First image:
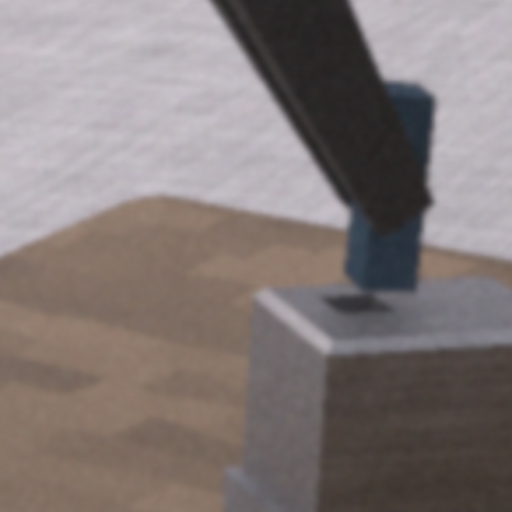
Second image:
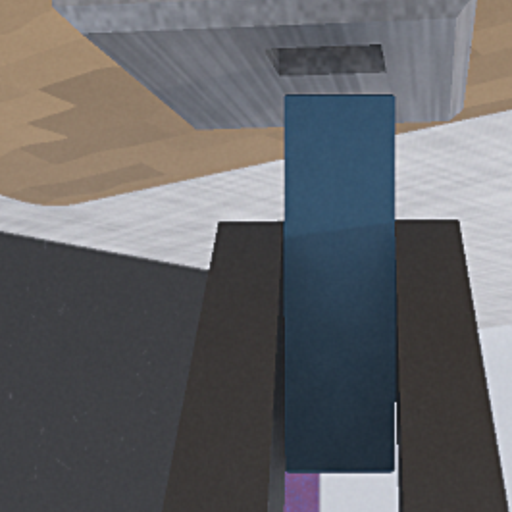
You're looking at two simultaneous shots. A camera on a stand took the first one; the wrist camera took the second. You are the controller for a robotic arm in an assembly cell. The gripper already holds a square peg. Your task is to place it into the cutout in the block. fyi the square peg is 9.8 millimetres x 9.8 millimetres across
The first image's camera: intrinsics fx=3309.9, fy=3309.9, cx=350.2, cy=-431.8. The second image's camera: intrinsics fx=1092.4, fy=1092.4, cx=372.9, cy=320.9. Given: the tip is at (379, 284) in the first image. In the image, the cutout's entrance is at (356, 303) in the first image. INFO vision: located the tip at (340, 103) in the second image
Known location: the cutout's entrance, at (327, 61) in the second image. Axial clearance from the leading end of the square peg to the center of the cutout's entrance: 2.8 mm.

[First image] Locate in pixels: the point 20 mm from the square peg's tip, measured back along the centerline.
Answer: (391, 167)
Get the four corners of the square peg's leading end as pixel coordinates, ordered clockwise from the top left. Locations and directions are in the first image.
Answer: (342, 275), (397, 275), (417, 293), (362, 293)
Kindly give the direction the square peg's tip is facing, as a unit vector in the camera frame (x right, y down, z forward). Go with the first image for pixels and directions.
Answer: [-0.10, 0.99, 0.08]
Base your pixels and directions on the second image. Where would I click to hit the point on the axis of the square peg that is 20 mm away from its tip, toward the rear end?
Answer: (341, 320)
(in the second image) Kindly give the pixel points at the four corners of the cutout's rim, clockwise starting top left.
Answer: (262, 48), (381, 44), (386, 72), (279, 76)
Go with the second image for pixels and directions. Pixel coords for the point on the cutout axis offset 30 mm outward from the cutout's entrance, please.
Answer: (335, 401)
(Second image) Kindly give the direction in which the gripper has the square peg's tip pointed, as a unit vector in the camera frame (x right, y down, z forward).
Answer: [0.00, -1.00, -0.02]
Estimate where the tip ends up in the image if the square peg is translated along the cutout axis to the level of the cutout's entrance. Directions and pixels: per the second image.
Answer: (340, 72)
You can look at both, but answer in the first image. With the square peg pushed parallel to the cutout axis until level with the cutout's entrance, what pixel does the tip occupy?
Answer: (378, 301)
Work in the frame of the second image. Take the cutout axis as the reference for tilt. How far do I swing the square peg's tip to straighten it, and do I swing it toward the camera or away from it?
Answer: 2°, away from the camera
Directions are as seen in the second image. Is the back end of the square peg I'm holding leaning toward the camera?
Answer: No.
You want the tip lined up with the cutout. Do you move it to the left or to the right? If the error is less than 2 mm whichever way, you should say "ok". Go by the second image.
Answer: ok
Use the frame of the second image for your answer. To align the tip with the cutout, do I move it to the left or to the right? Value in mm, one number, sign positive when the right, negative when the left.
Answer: -1
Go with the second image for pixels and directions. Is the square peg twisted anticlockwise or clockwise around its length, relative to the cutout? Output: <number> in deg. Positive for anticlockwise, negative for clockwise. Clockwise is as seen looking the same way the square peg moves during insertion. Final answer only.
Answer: -3
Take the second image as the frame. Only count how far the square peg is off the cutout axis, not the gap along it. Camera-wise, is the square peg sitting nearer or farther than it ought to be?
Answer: farther
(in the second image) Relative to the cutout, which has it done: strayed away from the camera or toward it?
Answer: away
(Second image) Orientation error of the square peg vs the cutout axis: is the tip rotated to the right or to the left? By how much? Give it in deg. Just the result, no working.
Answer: Right, 1°
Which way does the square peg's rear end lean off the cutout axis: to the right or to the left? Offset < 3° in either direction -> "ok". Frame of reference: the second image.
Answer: ok
